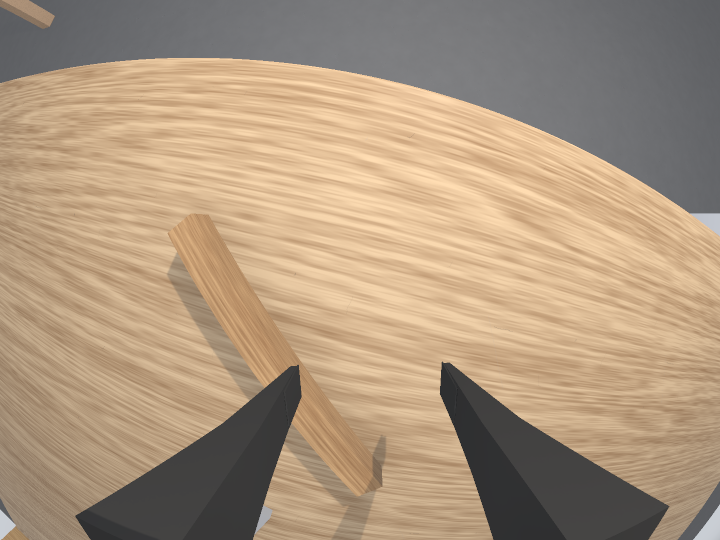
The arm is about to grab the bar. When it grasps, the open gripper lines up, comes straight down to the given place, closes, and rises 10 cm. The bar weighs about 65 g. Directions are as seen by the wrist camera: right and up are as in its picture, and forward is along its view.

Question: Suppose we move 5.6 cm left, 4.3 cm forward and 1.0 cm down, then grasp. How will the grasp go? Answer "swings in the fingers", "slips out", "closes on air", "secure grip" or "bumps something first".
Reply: secure grip

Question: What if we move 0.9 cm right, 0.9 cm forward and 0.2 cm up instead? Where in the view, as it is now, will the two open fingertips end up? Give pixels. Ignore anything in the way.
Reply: [321, 371] and [454, 367]

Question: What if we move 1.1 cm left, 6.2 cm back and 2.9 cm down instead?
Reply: [246, 505] and [443, 509]

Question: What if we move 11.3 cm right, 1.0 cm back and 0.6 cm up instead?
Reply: [531, 367] and [627, 351]

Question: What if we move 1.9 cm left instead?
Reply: [262, 378] and [401, 379]

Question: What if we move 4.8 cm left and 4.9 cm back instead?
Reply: [160, 409] and [332, 426]

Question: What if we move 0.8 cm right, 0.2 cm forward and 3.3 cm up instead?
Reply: [316, 314] and [458, 310]
